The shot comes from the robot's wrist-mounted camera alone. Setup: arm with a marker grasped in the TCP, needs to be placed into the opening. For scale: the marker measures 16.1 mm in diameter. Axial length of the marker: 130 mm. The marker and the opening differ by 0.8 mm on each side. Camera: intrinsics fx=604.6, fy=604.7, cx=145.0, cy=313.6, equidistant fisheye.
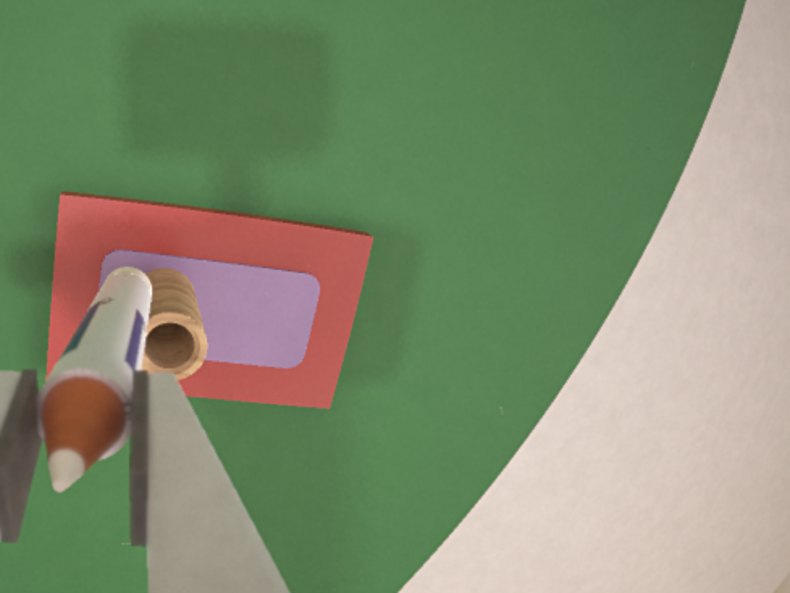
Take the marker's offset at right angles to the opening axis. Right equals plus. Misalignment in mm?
-13.5 mm

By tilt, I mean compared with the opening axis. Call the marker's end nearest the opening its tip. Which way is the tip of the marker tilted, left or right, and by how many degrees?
Right, 2 degrees

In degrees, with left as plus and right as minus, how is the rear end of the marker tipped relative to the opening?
+2°

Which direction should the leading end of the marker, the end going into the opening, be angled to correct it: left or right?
left

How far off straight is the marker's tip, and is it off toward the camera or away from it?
8°, away from the camera

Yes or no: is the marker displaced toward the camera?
Yes

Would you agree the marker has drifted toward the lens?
Yes

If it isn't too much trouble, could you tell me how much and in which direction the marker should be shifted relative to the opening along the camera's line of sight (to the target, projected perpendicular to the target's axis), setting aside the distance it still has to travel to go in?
22.0 mm away from the camera
